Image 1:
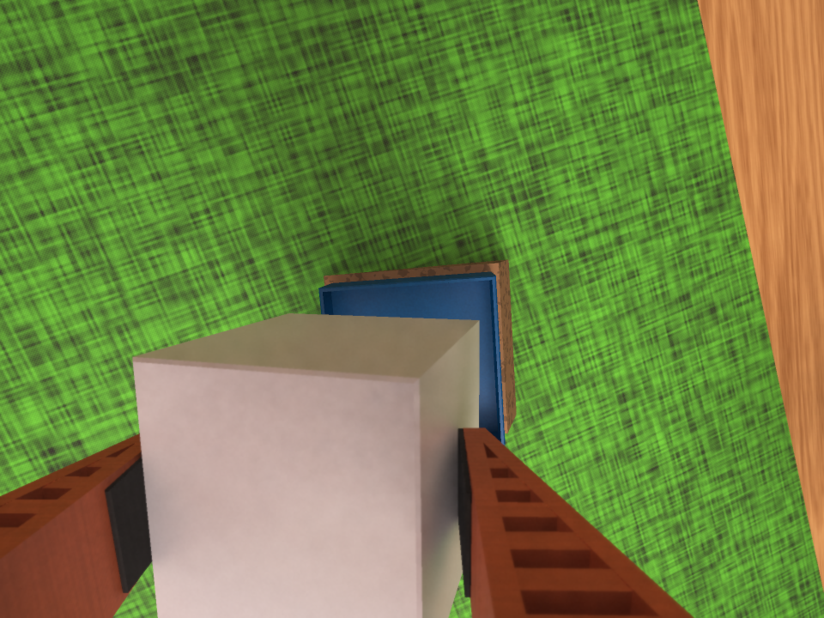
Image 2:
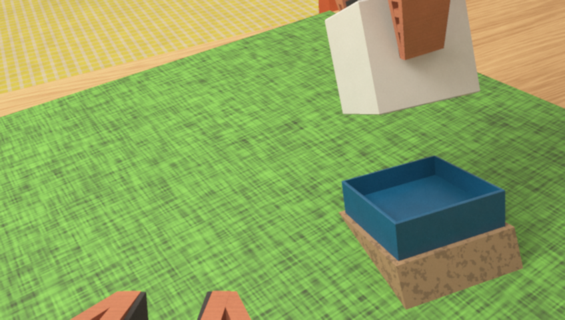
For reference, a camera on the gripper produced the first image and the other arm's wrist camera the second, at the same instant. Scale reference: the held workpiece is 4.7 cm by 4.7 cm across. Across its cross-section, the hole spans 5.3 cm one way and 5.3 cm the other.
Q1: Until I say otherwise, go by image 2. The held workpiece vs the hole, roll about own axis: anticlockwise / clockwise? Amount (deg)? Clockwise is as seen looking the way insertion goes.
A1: clockwise, 4°
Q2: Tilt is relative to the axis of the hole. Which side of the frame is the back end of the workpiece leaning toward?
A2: Left
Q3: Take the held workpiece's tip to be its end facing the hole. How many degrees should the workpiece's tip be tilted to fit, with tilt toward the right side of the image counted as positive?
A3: -6°
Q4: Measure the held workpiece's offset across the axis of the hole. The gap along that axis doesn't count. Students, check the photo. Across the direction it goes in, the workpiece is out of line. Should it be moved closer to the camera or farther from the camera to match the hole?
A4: Closer
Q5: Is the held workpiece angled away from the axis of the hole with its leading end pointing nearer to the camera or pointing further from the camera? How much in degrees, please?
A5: nearer, 12°
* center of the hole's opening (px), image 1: (412, 368)
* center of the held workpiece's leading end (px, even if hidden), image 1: (381, 413)
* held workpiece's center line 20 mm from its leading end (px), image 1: (346, 447)
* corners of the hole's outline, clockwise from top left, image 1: (322, 291), (492, 279), (501, 444), (338, 451)
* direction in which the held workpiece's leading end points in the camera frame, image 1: [0.30, -0.14, 0.94]
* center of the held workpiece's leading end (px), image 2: (406, 104)
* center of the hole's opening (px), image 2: (417, 185)
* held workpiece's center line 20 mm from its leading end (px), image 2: (399, 61)
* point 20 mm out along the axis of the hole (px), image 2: (414, 146)
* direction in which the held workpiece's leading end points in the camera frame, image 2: [0.21, 0.97, 0.13]
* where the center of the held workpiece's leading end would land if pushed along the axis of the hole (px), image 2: (412, 181)
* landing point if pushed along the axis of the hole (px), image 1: (398, 369)
